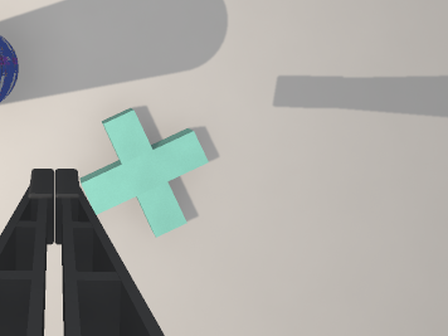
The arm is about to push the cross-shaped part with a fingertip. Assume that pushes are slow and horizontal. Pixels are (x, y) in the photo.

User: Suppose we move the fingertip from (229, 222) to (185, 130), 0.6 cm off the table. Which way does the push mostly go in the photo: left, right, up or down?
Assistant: up

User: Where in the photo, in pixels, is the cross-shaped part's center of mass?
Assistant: (142, 170)

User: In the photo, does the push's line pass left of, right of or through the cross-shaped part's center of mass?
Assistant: Right of it

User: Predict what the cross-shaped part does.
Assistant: It slides, and turns counterclockwise by about 35° (seen from above).
